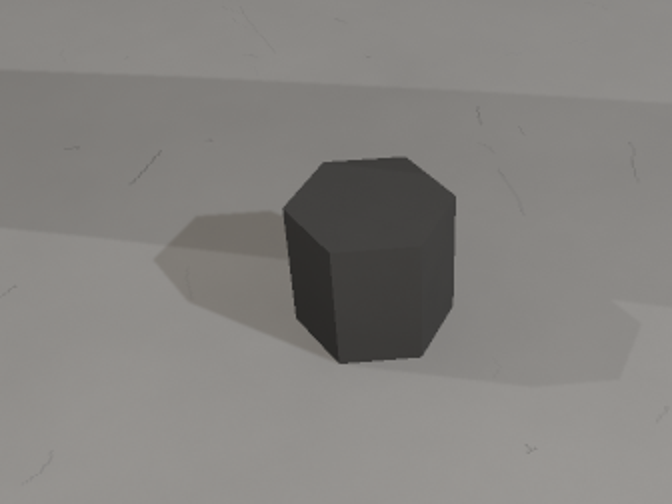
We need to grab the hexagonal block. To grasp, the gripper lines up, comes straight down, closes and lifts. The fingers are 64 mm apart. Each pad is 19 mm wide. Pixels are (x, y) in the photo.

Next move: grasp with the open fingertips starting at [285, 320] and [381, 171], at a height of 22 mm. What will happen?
It's held firmly, and lifts cleanly.
